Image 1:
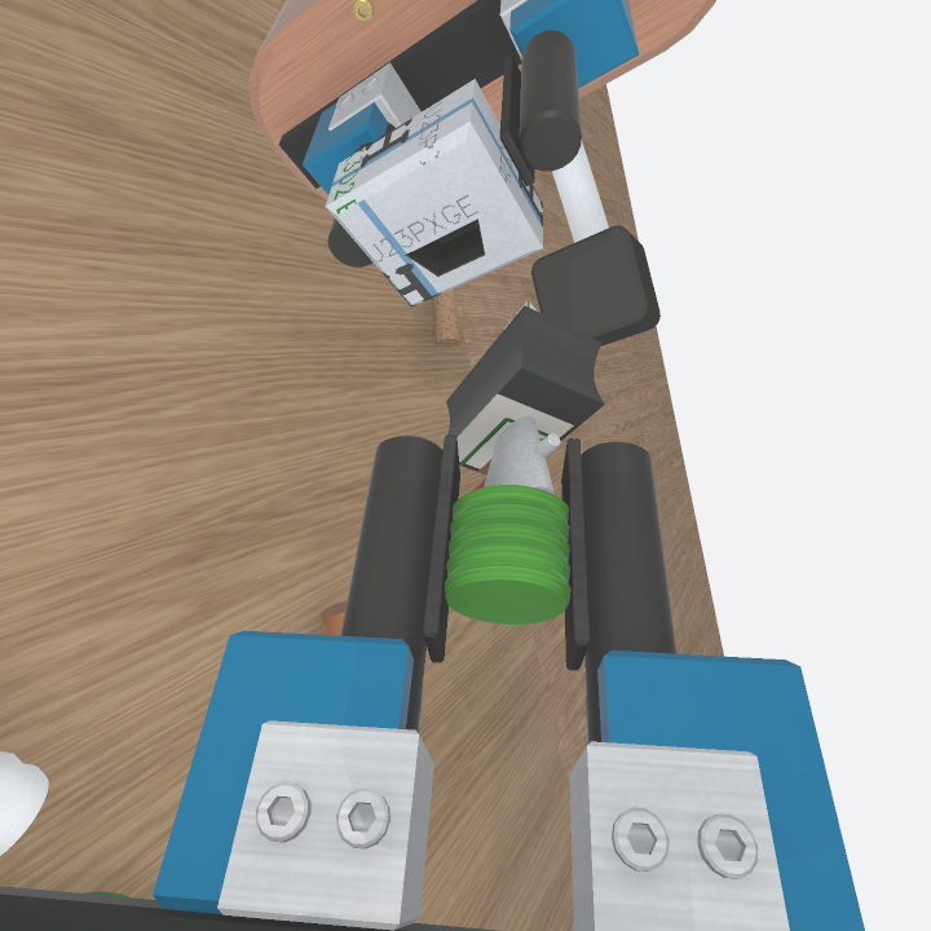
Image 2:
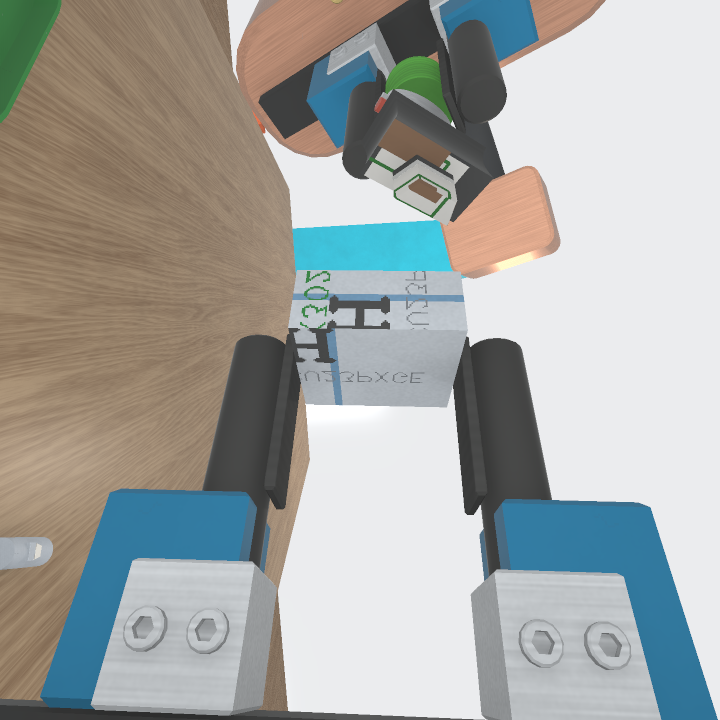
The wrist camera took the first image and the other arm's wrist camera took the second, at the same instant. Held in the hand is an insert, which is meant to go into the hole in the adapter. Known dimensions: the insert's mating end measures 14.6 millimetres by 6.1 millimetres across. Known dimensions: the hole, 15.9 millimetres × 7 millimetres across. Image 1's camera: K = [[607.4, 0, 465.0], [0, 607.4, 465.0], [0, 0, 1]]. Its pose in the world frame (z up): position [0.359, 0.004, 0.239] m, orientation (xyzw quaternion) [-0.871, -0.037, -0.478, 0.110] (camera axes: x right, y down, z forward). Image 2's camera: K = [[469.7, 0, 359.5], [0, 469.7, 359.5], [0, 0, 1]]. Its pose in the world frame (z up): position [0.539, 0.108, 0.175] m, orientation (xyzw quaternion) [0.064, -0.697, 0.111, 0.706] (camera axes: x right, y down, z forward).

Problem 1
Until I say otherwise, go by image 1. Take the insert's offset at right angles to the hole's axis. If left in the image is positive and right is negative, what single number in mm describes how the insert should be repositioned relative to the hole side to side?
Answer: +14.0 mm

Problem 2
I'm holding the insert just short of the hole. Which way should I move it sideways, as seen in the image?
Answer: Left.

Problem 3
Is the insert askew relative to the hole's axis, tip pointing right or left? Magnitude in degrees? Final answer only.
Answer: Right, 1°

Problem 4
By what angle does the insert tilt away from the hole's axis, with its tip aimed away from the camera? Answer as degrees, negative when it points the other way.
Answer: 0

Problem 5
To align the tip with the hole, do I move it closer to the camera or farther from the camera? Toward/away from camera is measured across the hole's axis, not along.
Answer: Closer

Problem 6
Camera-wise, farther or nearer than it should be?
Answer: Farther

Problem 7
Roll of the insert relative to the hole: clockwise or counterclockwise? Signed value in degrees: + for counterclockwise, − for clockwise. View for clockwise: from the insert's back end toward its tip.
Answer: 31

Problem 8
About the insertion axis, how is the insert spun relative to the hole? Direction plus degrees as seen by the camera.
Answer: CCW 31°

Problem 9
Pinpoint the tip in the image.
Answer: (520, 332)

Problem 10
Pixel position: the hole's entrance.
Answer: (451, 252)

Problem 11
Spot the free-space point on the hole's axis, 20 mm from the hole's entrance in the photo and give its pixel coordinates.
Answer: (441, 325)

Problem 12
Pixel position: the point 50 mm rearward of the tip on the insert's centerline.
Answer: (506, 597)

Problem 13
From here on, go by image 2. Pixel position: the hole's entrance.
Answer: (379, 295)

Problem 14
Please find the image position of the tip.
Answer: (430, 203)

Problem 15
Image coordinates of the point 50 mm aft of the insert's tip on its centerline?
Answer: (417, 89)

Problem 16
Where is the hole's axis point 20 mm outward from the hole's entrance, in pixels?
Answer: (380, 232)

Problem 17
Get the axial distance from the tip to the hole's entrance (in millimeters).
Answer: 18.3 mm

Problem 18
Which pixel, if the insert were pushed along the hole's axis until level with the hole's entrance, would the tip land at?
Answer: (434, 263)

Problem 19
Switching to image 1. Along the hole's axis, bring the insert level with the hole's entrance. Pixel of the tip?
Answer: (521, 265)

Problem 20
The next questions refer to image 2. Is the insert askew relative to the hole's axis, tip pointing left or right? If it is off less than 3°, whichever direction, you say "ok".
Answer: ok

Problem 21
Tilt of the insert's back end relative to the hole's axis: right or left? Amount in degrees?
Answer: Left, 1°
